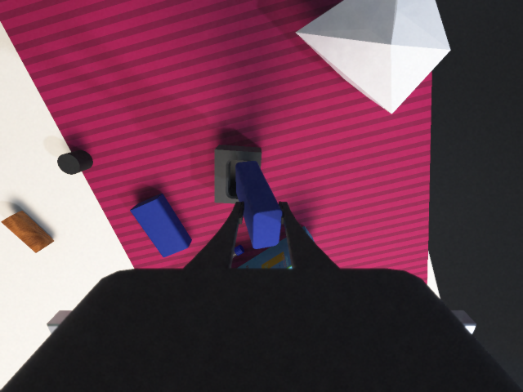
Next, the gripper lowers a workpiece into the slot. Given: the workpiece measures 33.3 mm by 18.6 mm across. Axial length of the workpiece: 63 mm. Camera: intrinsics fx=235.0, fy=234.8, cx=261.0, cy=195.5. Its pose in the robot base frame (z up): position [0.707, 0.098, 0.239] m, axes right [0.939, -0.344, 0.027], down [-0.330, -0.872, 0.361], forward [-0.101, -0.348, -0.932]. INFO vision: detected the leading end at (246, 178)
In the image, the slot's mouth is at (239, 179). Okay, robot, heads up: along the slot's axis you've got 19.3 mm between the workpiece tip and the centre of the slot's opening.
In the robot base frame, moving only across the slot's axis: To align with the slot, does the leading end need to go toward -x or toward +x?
-x
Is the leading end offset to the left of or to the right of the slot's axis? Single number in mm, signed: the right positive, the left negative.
6.3
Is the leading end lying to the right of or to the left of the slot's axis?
Right
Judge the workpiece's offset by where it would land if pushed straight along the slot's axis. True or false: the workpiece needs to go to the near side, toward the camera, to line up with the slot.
False
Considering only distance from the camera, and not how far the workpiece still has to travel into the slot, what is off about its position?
It is too close to the camera
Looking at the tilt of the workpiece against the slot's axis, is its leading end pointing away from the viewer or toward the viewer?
Toward
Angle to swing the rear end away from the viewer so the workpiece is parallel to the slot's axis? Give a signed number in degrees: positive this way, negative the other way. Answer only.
-14
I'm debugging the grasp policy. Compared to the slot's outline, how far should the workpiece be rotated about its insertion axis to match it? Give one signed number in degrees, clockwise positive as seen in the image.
4°
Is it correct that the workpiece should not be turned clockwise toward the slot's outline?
No
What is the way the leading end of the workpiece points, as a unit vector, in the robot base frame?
[-0.12, 0.33, -0.93]
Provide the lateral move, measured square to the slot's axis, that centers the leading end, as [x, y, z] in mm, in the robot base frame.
[-9.6, -3.8, 0.0]
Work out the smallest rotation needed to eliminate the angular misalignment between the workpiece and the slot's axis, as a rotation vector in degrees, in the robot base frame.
[-20, -7, 0]
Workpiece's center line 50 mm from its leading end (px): (261, 217)
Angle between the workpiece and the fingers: 21 degrees
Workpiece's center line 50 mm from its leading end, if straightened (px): (244, 200)
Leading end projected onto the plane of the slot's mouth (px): (247, 172)
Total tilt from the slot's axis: 21 degrees
